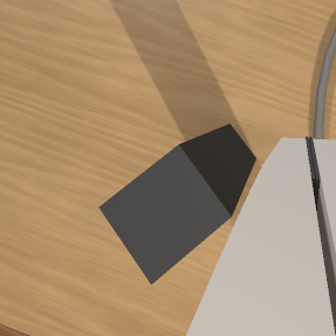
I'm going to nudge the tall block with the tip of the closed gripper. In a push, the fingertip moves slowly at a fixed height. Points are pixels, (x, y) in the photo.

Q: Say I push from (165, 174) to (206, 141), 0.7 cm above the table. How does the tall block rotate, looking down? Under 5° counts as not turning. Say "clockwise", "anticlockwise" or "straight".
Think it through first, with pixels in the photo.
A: In the photo, it goes mostly right.
The center of mass is at (205, 174). Projected to the push's height, it's at (222, 158).
The push's line passes above the center of mass.
Pushing right, above the center of mass, turns it clockwise.
Answer: clockwise
